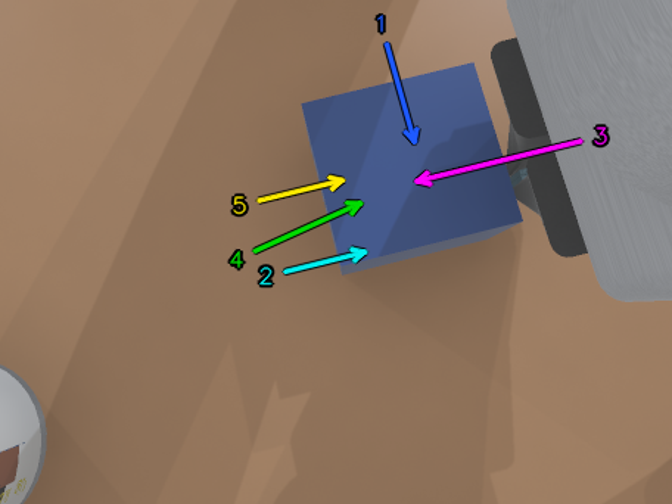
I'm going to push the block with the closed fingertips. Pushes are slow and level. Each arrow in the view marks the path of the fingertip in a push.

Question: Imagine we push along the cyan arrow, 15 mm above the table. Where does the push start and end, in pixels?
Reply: From [285, 271] to [364, 252]

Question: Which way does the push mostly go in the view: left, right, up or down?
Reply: right

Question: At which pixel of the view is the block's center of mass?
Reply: [402, 177]

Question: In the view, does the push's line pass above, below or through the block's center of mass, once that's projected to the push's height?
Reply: Below it

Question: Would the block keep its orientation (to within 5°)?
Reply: No.
